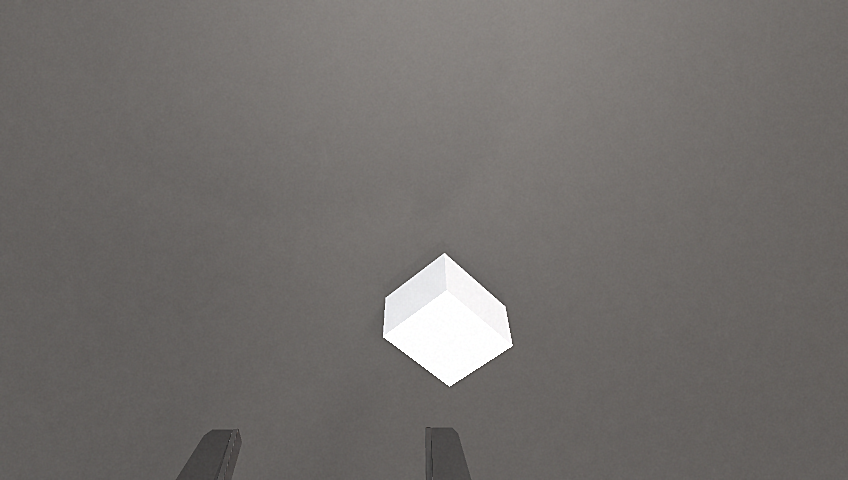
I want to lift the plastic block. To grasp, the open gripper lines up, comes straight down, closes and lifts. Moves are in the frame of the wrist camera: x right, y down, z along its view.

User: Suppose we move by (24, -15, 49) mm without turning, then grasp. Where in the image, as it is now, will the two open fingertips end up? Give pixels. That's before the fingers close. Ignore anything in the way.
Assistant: (381, 322) and (511, 321)

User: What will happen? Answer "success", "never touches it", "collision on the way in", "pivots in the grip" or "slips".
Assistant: success

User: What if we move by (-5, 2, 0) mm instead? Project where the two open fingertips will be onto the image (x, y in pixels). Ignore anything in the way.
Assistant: (215, 447) and (399, 445)

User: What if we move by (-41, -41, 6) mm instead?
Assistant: (50, 226) and (226, 225)

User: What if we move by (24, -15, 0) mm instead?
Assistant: (366, 359) and (550, 358)

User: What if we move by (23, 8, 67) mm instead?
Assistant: (383, 389) and (501, 388)

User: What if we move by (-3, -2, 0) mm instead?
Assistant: (224, 422) and (409, 421)
